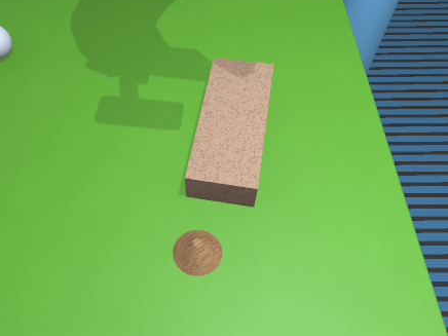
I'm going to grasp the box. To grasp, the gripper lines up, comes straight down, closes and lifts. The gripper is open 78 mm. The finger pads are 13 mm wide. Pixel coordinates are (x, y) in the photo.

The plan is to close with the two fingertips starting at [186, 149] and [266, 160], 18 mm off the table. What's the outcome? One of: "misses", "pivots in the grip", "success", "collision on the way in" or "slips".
success
